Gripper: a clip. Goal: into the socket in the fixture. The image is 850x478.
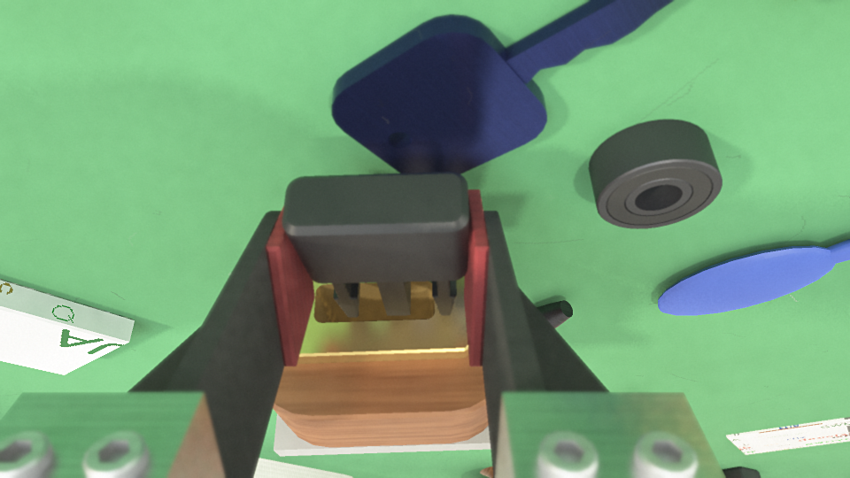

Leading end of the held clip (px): [399, 299]
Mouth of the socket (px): [374, 301]
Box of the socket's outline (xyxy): [313, 280, 435, 323]
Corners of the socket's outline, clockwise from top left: [316, 284], [433, 280], [435, 319], [313, 323]
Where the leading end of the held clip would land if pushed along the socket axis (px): [400, 304]
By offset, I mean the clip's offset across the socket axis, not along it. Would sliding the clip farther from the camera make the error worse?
No
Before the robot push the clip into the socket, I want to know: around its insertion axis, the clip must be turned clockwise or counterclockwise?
Counterclockwise
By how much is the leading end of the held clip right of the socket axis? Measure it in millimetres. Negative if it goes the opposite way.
4.9
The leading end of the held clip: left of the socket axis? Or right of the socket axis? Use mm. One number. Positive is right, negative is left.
4.9
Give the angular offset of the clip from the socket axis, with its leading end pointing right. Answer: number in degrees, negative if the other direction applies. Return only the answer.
2
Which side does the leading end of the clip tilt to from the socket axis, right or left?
Right
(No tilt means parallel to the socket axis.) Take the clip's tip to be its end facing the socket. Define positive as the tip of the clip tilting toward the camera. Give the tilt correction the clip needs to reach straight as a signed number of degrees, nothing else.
3
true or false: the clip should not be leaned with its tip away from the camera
true
